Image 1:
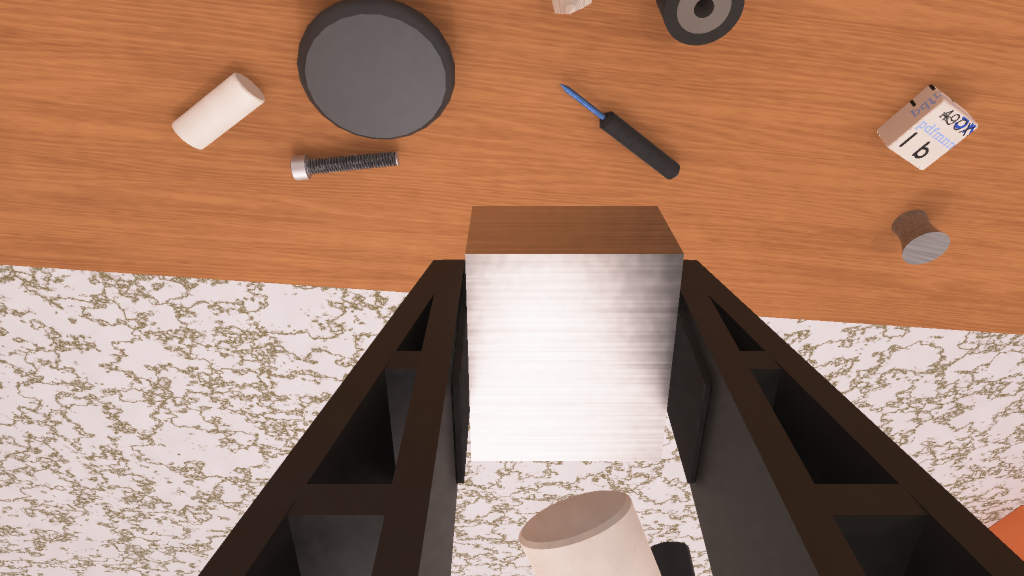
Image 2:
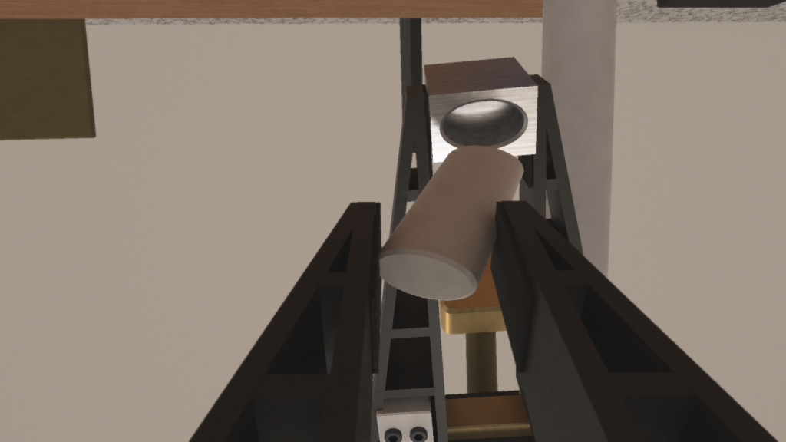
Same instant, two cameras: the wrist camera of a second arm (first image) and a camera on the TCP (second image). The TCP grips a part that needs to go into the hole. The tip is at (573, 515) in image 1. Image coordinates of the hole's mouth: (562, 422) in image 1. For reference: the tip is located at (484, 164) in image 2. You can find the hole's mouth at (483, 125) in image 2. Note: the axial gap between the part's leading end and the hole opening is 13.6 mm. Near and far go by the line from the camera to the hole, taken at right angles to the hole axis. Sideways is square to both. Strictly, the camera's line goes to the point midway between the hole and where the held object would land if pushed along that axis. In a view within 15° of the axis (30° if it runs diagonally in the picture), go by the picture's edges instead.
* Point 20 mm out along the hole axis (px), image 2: (496, 156)

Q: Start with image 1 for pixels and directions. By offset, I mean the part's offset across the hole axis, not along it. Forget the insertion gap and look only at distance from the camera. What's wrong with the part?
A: Too close to the camera.
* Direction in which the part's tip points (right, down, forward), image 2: [0.36, -0.49, 0.80]
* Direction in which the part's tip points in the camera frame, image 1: [-0.35, -0.85, -0.39]

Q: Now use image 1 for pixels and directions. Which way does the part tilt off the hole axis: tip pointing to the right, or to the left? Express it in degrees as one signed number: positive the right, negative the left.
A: -21

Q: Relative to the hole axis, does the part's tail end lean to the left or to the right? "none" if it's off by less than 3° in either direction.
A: Right

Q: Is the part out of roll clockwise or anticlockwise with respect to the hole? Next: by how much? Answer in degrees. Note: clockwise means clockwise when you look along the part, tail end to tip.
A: Clockwise, 5°
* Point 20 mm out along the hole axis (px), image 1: (558, 527)
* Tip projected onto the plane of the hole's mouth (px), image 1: (576, 441)
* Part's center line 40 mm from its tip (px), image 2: (431, 260)
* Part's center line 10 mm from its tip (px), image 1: (593, 562)
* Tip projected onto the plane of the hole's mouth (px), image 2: (476, 142)

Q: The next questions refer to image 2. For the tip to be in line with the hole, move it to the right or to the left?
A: Right

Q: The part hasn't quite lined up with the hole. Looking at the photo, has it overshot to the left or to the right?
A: It has overshot to the left.
